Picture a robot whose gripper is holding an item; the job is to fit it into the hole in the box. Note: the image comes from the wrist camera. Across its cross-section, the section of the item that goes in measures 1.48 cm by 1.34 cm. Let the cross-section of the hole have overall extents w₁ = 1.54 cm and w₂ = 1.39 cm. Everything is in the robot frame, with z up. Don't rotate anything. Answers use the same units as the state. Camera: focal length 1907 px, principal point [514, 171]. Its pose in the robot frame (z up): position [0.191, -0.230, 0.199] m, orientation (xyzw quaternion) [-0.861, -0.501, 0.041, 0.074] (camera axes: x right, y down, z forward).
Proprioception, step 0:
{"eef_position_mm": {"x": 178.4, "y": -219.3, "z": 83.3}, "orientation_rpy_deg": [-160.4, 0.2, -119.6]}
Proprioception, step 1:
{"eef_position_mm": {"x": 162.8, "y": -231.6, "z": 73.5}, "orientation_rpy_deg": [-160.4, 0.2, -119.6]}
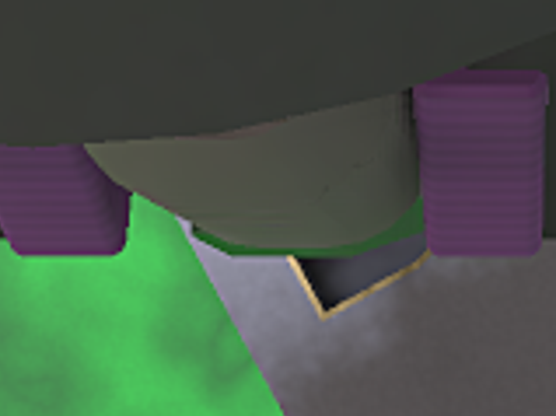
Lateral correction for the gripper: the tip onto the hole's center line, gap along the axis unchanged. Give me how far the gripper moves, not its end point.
{"x": -0.9, "y": 1.1, "z": 0.0}

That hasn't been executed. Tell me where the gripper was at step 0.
{"x": 178.4, "y": -219.3, "z": 83.3}
